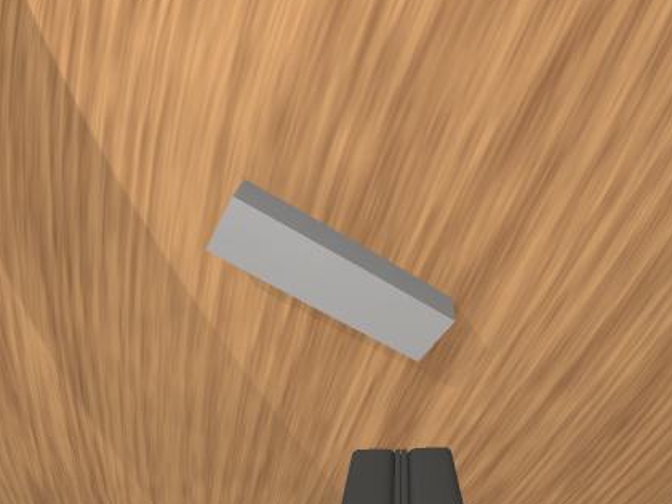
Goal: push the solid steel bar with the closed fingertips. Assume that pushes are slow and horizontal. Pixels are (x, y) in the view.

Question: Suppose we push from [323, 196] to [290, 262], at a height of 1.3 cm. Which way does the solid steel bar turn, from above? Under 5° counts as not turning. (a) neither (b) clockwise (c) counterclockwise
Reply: c
